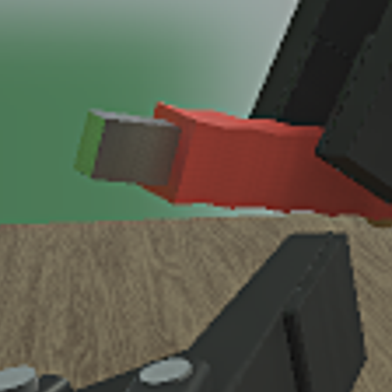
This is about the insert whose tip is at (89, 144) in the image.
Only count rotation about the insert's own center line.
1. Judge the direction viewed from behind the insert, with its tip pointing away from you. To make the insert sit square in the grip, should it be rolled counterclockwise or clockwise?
clockwise

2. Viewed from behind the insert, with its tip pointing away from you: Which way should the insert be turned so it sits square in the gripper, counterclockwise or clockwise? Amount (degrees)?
14 deg clockwise

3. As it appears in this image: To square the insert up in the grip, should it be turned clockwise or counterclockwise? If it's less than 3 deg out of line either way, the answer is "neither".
counterclockwise

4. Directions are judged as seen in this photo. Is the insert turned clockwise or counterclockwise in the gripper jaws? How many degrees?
14 deg clockwise
